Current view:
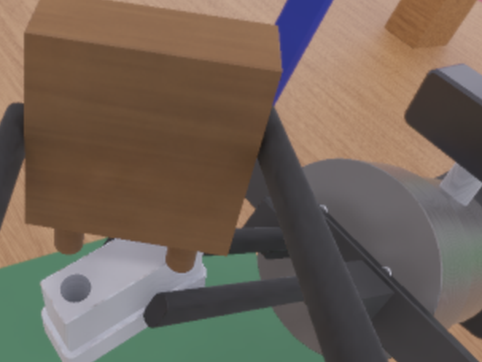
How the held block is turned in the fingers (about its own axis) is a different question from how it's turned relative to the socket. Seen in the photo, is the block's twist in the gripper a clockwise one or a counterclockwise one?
It's a clockwise twist.
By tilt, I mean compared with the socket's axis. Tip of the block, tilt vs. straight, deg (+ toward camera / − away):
5°
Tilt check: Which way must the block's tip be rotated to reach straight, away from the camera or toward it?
The tip must be rotated 5° away from the camera.
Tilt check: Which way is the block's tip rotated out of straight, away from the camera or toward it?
The tip is rotated 5° toward the camera.
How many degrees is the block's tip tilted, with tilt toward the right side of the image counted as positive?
-7°
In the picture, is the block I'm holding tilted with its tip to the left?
Yes
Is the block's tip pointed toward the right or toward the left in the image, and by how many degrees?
Toward the left, 7°
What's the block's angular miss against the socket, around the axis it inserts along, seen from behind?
40 degrees clockwise
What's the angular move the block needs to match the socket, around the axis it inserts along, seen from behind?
40 degrees counterclockwise
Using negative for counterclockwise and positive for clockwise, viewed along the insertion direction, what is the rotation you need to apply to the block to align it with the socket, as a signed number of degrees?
-40°
